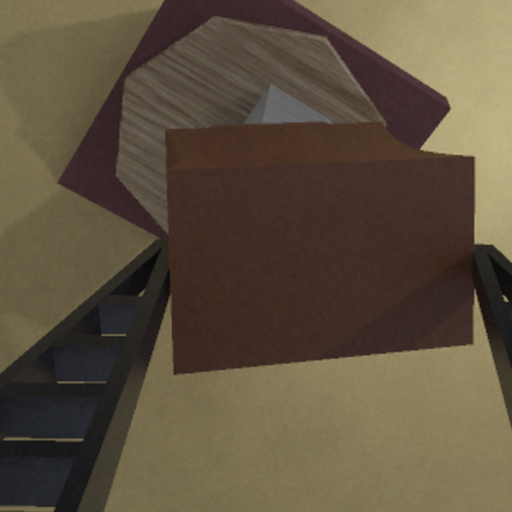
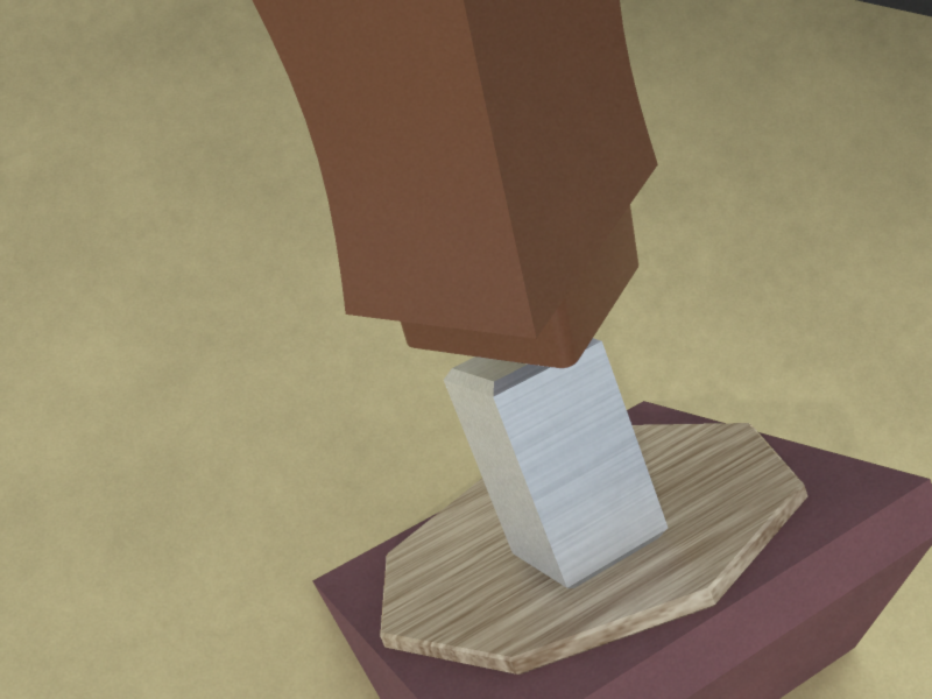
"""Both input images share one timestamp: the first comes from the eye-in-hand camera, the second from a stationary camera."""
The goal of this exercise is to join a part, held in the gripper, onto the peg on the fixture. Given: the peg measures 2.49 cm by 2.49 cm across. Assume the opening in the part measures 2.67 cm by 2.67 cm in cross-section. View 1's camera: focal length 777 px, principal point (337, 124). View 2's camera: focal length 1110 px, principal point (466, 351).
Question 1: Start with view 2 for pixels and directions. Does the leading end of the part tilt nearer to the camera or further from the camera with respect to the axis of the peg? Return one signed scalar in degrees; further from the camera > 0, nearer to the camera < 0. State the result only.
20

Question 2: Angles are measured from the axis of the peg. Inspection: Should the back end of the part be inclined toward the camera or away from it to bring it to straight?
The back end should be inclined 20° away from the camera.

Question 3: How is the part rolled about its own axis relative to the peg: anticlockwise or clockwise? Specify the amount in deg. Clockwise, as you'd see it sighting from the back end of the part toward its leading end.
32 deg anticlockwise

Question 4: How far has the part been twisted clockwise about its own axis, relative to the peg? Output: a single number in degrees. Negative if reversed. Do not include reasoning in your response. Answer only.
-32

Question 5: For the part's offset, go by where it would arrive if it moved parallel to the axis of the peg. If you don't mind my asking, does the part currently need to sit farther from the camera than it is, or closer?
farther

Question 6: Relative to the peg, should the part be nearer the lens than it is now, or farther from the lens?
Farther

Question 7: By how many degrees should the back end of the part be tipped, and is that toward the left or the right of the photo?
7°, toward the left.

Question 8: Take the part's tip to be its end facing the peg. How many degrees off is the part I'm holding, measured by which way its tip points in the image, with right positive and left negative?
-7°

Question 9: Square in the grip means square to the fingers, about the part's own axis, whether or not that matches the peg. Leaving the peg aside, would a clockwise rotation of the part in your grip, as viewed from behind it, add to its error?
No

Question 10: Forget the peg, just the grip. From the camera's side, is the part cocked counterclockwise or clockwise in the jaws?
counterclockwise

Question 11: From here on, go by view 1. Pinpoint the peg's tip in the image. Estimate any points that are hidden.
(273, 187)

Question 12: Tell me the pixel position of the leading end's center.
(270, 184)

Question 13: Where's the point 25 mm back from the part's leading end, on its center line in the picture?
(283, 202)

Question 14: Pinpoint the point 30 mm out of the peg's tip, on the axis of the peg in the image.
(265, 239)

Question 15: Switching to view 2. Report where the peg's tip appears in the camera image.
(516, 352)

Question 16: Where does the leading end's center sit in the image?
(524, 303)

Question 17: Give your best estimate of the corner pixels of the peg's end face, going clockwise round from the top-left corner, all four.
(451, 368), (536, 326), (585, 335), (494, 381)

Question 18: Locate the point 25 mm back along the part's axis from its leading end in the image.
(499, 190)

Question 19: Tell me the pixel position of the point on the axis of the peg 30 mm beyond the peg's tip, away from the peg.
(463, 211)

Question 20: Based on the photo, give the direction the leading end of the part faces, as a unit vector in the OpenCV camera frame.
[0.21, 0.80, 0.57]

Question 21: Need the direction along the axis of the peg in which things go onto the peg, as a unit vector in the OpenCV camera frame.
[0.35, 0.90, 0.25]

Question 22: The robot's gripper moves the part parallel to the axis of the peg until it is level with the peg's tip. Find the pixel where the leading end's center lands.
(540, 348)

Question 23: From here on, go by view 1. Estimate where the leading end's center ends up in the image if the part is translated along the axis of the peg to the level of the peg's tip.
(272, 170)
